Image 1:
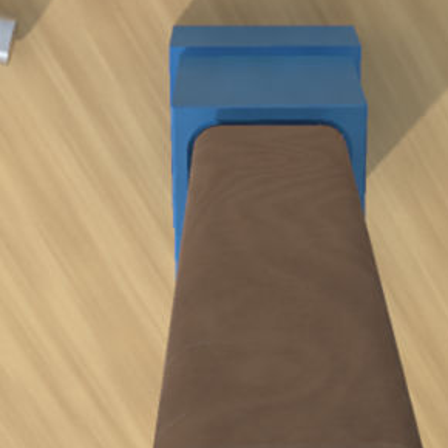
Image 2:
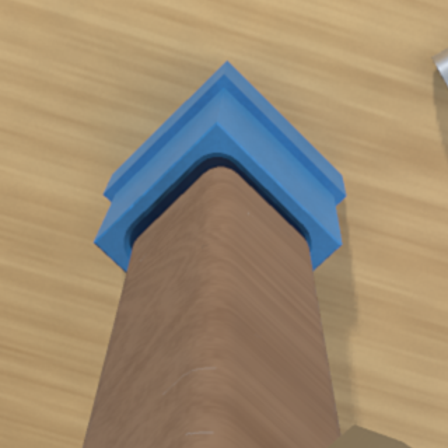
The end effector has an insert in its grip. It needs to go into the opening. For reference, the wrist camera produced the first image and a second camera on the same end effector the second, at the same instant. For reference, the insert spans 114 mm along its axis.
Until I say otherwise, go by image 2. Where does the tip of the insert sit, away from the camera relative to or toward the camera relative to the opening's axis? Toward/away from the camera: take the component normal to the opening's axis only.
away
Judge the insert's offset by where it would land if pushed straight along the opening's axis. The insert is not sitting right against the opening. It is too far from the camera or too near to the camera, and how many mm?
Too far from the camera, by 0.6 mm.
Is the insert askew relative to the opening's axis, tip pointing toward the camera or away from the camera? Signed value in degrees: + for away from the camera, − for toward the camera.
-1
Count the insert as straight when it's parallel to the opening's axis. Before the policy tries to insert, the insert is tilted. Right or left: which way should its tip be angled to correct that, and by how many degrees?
Right, 2 degrees
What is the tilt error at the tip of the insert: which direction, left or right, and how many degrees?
Left, 2°
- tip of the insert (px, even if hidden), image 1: (270, 196)
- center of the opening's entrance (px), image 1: (270, 198)
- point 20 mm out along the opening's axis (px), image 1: (273, 240)
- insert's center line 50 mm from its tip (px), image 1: (276, 309)
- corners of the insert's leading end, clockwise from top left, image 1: (200, 130), (339, 129), (337, 260), (202, 262)
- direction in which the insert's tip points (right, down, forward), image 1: [-0.06, -0.26, 0.96]
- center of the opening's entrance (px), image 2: (217, 244)
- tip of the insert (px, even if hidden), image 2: (221, 251)
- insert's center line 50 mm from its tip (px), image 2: (216, 357)
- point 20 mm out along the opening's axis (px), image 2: (212, 278)
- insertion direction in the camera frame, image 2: [0.01, -0.30, 0.95]
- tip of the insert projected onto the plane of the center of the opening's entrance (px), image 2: (221, 247)
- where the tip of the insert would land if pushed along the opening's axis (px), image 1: (270, 192)
